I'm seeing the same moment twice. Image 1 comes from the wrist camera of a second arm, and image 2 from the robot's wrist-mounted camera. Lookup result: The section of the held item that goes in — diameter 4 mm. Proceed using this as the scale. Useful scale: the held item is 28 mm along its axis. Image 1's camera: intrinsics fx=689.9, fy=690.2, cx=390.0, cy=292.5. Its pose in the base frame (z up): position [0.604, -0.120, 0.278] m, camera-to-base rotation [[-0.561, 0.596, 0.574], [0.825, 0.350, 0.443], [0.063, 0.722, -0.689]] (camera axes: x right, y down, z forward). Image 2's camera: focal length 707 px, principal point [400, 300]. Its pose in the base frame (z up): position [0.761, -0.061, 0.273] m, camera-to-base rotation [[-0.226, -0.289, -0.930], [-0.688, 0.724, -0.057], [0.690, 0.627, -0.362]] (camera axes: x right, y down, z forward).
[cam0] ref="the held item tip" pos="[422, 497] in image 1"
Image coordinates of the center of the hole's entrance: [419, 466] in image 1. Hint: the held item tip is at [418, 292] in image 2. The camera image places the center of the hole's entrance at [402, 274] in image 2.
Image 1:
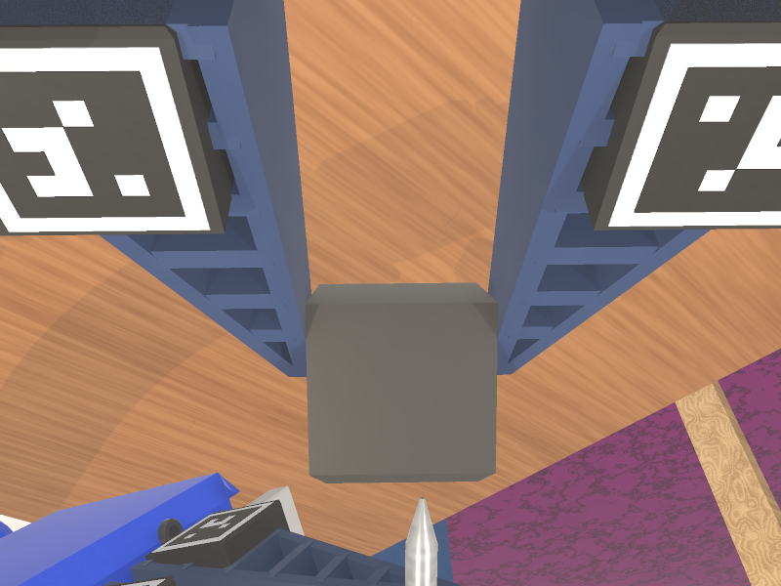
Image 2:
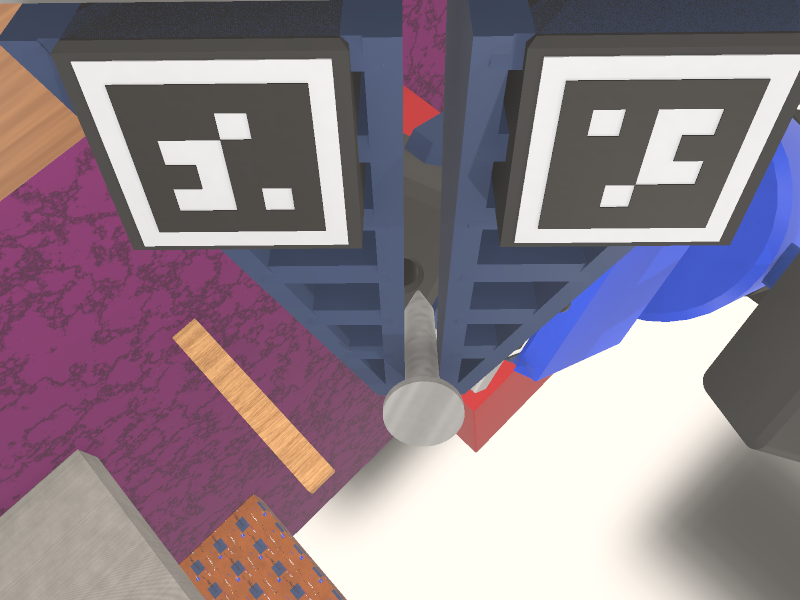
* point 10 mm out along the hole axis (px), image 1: [420, 540]
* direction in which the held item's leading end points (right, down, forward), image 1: [0.01, -0.99, -0.14]
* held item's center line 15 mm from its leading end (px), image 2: [420, 349]
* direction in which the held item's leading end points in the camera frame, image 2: [0.00, -0.48, 0.88]
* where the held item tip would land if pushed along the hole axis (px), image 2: [417, 282]
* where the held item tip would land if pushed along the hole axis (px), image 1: [422, 474]

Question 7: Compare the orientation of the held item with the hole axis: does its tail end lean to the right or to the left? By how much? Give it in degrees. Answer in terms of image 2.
0°

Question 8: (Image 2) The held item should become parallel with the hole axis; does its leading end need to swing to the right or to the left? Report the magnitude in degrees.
0°

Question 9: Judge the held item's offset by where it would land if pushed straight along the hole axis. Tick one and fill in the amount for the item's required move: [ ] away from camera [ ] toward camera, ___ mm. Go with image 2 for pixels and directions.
Toward camera, 1.2 mm

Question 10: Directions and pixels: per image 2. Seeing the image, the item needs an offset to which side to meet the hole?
The left

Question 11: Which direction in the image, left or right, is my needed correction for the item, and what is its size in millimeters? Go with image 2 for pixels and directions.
Left, 2.3 mm

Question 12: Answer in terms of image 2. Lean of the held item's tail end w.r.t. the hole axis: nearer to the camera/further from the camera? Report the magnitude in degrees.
1° nearer

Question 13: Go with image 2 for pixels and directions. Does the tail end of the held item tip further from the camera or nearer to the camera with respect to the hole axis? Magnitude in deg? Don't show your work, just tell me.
1° nearer
